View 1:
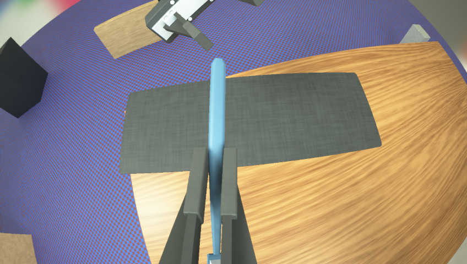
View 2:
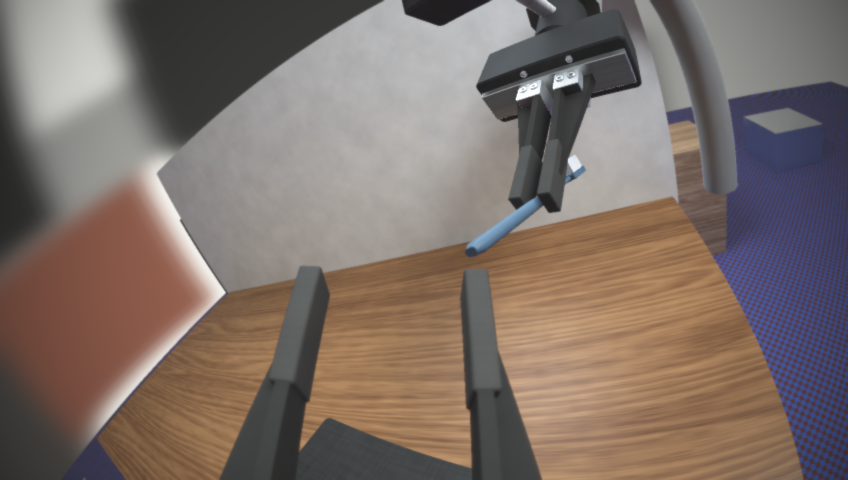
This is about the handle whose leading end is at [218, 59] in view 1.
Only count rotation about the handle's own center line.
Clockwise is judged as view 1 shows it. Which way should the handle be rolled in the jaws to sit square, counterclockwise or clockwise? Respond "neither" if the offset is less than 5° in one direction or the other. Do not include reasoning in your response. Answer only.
Counterclockwise
